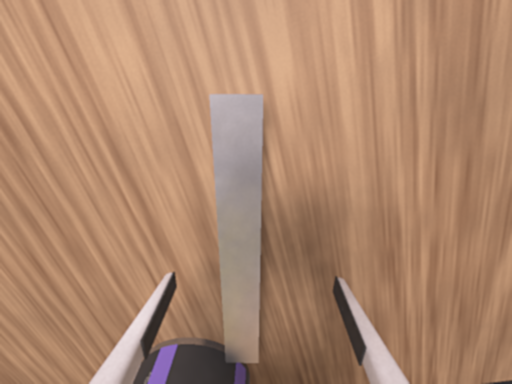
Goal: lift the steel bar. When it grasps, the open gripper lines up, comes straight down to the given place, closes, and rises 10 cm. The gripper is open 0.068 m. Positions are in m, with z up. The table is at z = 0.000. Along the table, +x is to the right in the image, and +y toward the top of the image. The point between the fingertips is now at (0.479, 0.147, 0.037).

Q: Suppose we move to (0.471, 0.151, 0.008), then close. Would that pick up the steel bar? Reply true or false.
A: true

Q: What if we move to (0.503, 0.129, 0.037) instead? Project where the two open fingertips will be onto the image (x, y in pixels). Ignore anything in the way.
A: (233, 311) and (381, 315)

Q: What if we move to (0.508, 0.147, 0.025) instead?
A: (244, 261) and (387, 265)
